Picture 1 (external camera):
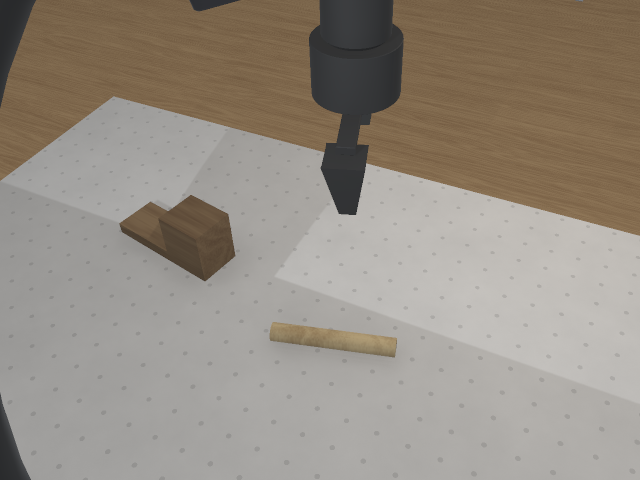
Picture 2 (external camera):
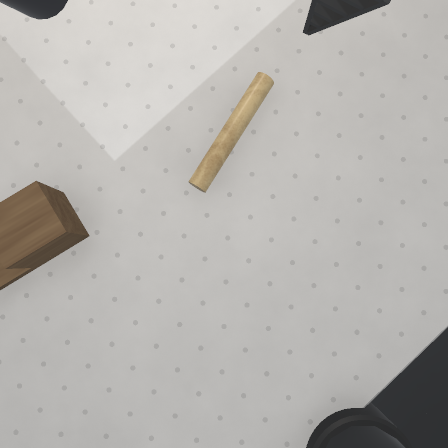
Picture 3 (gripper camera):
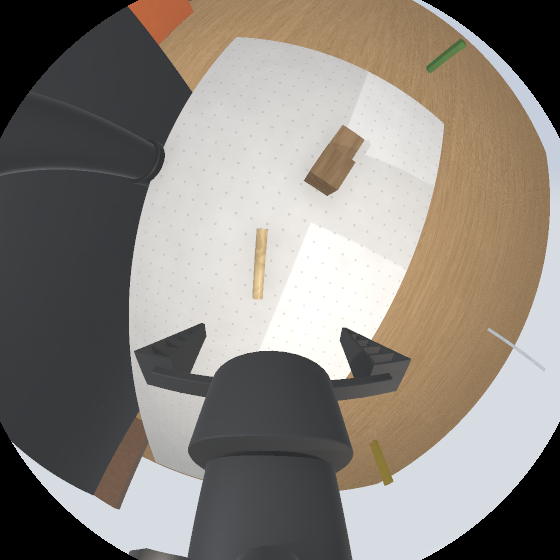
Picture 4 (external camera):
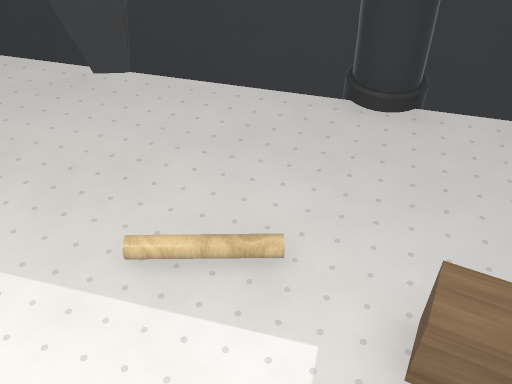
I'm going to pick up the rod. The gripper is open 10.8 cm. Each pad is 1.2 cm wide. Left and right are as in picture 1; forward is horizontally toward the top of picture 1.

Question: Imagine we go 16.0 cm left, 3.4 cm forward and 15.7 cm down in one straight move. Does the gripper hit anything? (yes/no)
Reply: yes
